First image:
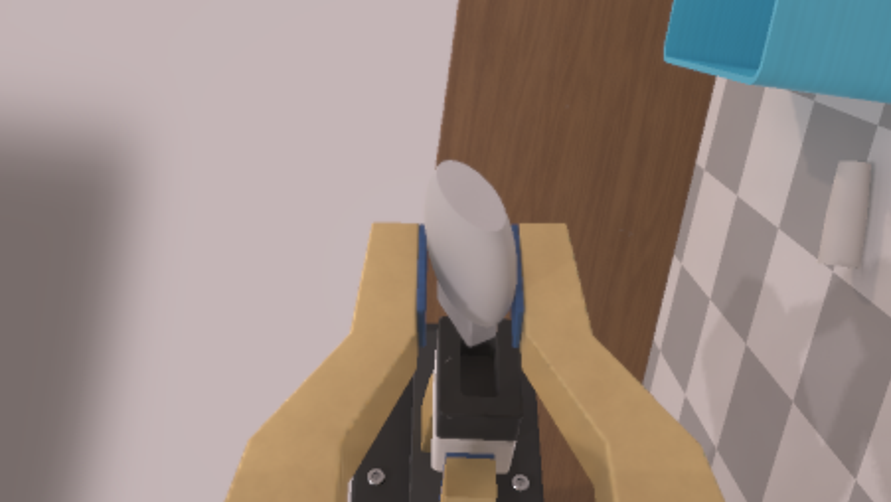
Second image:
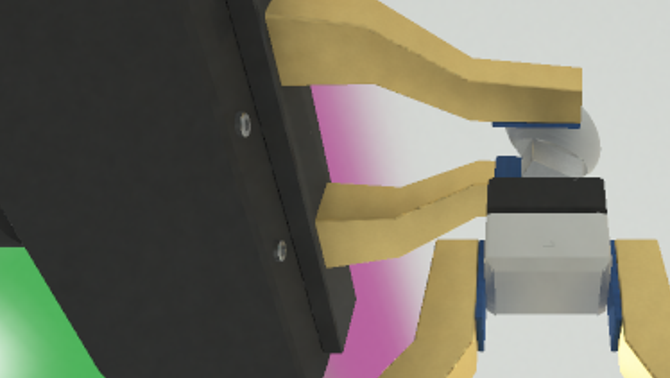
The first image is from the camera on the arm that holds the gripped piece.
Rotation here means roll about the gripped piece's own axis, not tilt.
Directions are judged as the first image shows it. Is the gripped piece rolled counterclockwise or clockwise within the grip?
Counterclockwise
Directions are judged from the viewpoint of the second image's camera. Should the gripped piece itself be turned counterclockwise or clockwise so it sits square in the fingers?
Counterclockwise
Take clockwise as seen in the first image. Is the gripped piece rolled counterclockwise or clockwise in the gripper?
Counterclockwise
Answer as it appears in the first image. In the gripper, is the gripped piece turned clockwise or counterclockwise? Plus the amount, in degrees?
27° counterclockwise
